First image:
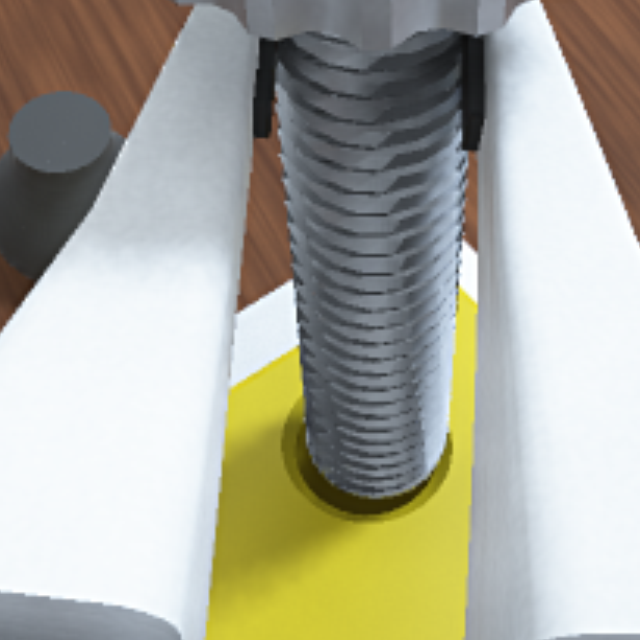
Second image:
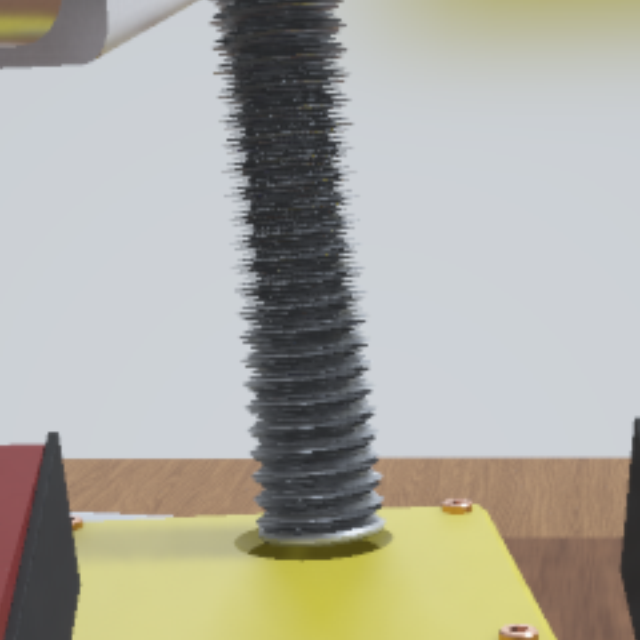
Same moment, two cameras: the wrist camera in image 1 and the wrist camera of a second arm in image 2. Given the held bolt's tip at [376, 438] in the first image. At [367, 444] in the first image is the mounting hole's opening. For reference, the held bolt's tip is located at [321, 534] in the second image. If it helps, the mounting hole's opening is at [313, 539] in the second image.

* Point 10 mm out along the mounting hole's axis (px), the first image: [372, 411]
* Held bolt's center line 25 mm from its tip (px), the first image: [376, 347]
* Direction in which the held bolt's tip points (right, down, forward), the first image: [0.09, 0.69, 0.72]
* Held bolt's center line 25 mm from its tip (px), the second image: [307, 370]
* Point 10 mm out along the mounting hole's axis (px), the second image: [311, 475]
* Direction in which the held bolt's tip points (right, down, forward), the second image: [0.08, 0.98, 0.18]
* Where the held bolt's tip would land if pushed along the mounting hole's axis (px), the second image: [322, 539]
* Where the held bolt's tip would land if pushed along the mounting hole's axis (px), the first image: [375, 441]
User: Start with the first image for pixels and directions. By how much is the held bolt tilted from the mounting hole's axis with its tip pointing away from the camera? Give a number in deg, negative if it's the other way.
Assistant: -0.5
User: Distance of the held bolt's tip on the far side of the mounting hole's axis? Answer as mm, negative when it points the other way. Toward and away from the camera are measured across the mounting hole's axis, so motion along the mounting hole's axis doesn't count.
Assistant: 0.7
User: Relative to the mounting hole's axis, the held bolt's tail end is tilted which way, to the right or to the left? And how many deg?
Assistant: 4.4° left
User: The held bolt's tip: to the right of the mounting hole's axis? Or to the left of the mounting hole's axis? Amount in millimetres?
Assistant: 1.1 mm right
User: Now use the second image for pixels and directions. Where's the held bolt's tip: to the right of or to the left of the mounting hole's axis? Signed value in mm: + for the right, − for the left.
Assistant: 1.3
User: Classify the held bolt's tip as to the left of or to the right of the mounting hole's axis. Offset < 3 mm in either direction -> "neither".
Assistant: neither
